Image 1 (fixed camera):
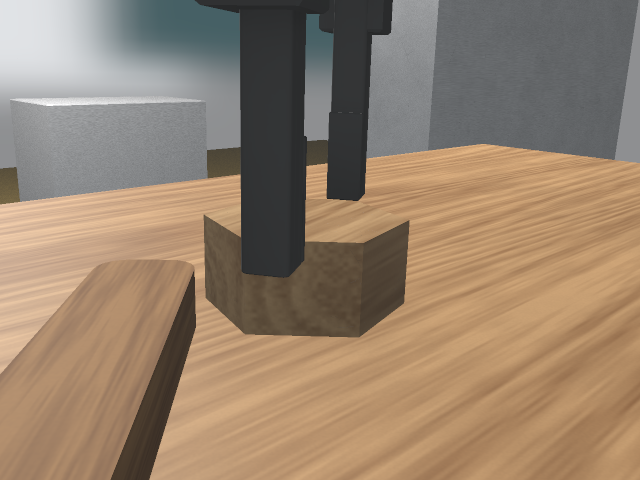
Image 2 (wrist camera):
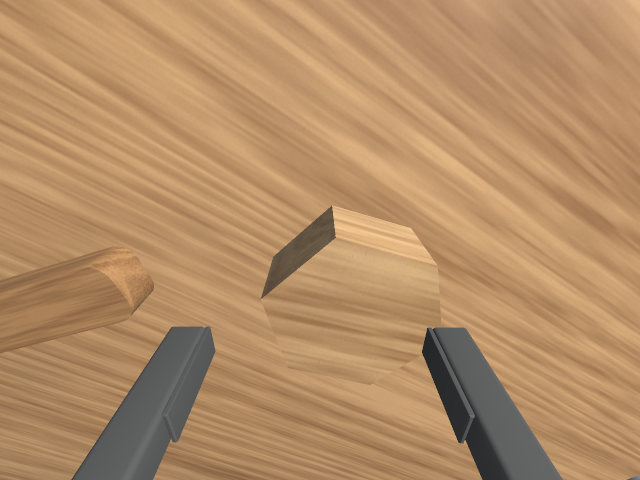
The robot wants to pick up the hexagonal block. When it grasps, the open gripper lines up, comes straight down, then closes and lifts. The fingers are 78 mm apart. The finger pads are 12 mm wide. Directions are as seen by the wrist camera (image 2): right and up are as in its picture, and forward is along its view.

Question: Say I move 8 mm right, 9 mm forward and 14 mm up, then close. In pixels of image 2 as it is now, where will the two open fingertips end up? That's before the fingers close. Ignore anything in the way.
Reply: [242, 295] and [435, 296]

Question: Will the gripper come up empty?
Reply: No
